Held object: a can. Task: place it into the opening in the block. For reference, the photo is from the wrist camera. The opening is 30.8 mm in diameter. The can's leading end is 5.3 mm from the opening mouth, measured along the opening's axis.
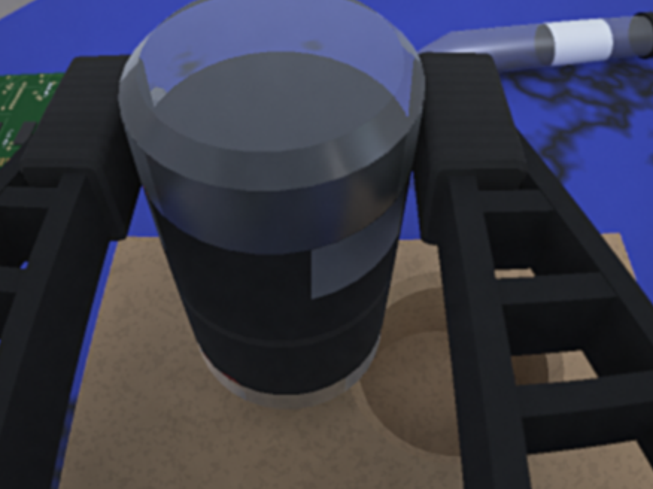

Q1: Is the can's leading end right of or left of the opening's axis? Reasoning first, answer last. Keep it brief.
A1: Leading end at (288, 329), opening at (457, 360)
Gap along the axis ≈ 5.3 mm
Pushed straight in, it lands at (291, 345)
Its miss has a component of 168.2 px left
Scale that way ≈ 6.42 px/mm
Offset = 168.2 / 6.42 = 26.2 mm
Answer: Left

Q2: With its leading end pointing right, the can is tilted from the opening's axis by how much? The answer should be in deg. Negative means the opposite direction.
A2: -2

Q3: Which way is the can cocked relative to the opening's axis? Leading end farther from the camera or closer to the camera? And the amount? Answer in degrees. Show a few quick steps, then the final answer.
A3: Leading end at (288, 329)
50 mm back along its center line: (270, 67)
If it were straight, that would be at (256, 49)
The difference has a component of 17.1 px closer to the camera
At about 6.87 px/mm, that's 17.1 / 6.87 = 2.5 mm
Its upper end leans asin(2.5 / 50) = 3° that way, so its leading end points farther from the camera
Answer: 3 degrees farther

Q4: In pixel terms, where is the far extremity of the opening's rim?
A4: (458, 280)

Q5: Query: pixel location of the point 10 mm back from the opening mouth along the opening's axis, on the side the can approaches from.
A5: (468, 329)

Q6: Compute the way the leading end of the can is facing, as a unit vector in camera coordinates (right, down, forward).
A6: [-0.03, 0.70, 0.72]

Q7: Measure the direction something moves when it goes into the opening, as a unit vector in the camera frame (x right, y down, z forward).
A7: [0.00, 0.74, 0.68]

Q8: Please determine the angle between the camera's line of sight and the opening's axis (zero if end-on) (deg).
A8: 28

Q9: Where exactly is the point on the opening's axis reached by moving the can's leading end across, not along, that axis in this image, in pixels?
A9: (463, 344)
